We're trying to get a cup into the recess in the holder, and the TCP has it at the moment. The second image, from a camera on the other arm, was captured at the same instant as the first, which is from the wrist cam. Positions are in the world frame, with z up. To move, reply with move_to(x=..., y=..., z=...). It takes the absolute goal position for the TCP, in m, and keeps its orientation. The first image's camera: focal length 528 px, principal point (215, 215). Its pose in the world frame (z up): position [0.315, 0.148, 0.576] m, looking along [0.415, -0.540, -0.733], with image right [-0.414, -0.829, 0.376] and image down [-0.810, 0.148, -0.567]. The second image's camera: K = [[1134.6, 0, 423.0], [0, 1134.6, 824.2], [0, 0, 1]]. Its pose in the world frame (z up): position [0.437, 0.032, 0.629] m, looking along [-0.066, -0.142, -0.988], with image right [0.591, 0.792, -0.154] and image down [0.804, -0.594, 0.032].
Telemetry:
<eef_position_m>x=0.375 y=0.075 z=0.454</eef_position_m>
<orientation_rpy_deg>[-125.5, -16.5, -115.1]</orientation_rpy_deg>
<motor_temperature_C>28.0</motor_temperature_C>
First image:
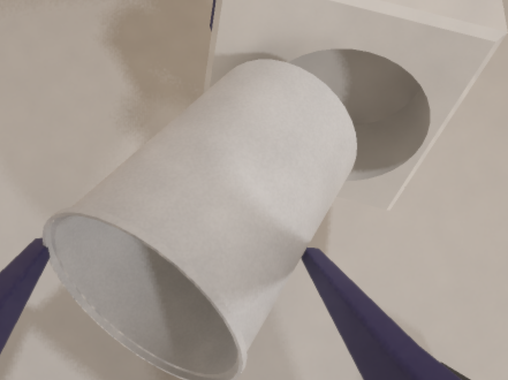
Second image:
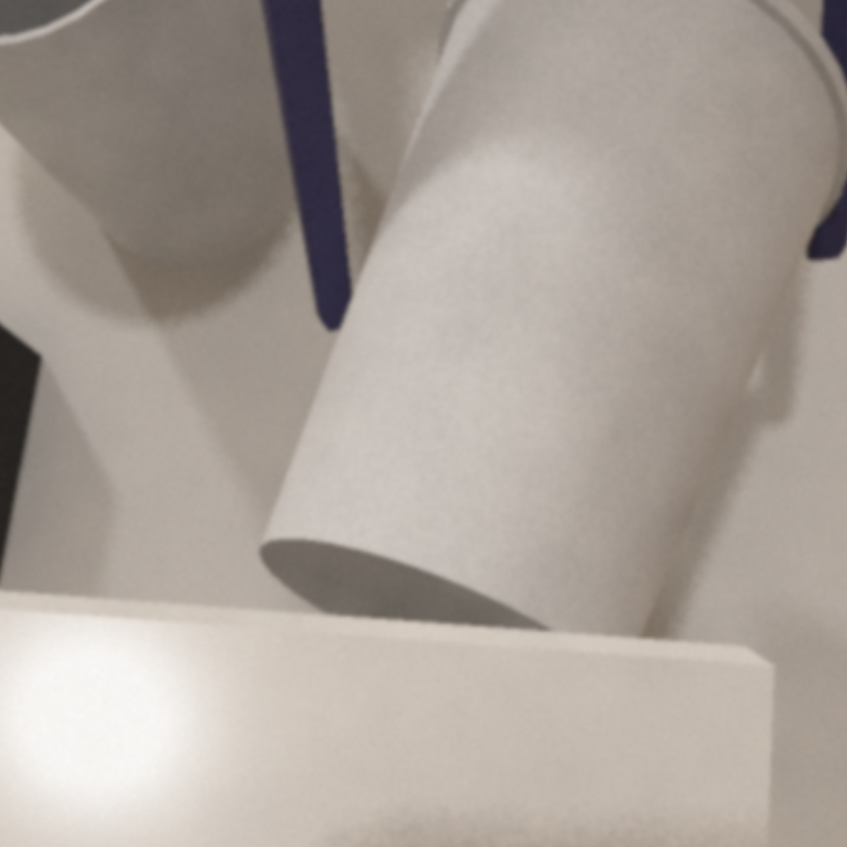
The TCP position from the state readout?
x=0.375 y=0.075 z=0.454
